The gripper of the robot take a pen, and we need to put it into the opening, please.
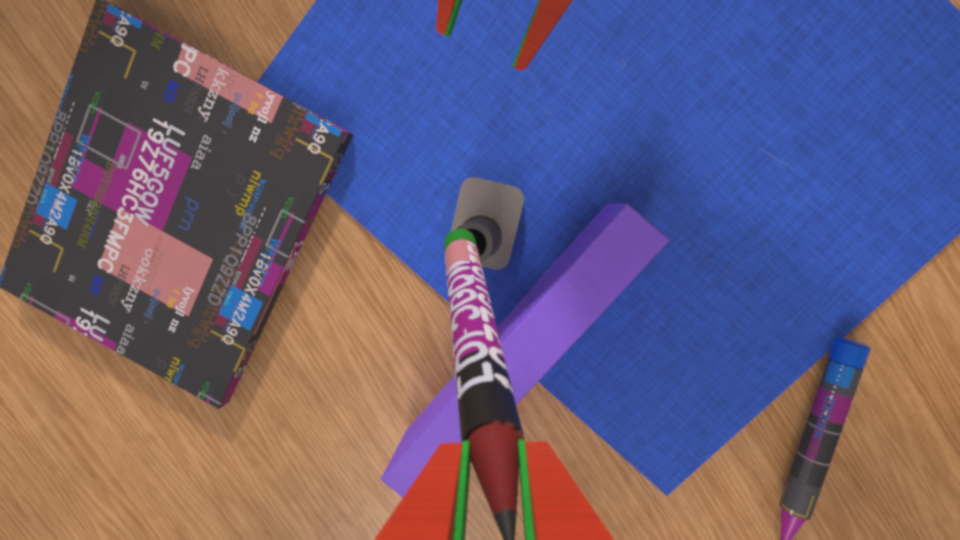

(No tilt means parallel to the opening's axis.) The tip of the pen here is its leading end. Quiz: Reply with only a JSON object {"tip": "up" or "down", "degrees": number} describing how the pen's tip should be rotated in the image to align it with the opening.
{"tip": "down", "degrees": 17}
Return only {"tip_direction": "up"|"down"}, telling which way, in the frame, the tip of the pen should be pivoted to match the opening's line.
{"tip_direction": "down"}
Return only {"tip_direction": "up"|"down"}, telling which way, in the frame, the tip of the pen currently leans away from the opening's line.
{"tip_direction": "up"}
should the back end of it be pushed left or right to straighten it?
left
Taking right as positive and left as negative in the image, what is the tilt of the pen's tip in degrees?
-11°
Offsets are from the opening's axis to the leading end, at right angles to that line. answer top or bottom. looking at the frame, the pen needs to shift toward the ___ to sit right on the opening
bottom
